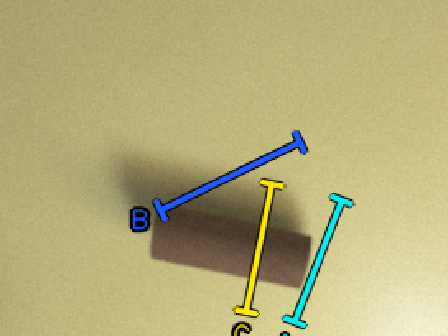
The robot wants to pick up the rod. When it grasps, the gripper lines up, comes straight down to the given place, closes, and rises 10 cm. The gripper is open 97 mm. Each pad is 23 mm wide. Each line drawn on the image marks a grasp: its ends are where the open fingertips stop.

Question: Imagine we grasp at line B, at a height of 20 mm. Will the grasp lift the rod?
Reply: No.
